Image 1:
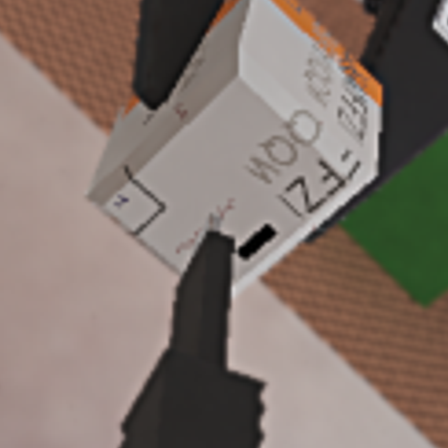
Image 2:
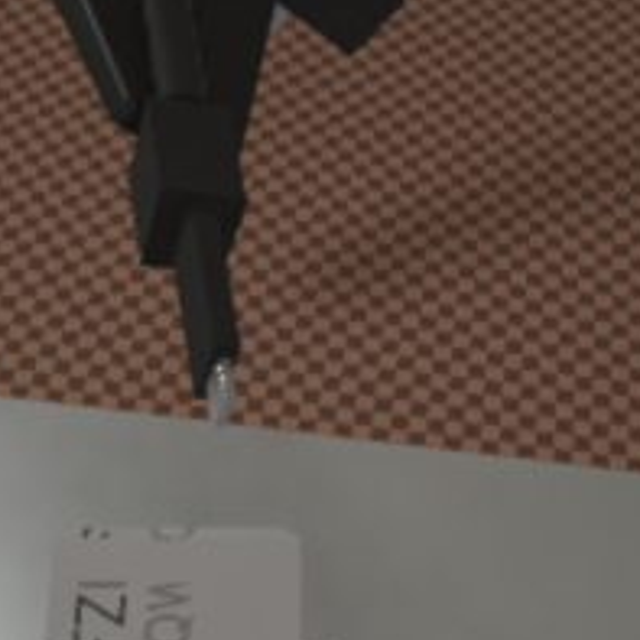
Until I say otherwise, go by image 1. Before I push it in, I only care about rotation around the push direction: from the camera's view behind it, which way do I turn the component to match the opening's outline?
Clockwise
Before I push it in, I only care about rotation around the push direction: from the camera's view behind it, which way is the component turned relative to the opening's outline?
Counterclockwise
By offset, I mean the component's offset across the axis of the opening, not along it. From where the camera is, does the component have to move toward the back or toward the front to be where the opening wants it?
back
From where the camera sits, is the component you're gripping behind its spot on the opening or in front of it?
In front
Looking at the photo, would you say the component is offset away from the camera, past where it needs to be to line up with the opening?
No
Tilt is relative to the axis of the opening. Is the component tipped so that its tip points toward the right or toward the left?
Its tip points toward the left.
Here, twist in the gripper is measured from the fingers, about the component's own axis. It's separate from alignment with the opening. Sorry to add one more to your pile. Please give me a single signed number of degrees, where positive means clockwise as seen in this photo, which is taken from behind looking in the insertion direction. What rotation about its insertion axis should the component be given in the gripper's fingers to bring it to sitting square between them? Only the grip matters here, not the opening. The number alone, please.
-25
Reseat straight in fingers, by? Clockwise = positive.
-25°
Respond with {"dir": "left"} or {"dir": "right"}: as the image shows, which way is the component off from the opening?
{"dir": "left"}
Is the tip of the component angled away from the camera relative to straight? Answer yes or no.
no
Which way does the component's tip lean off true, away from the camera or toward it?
Toward
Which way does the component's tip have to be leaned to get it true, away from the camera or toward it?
Away
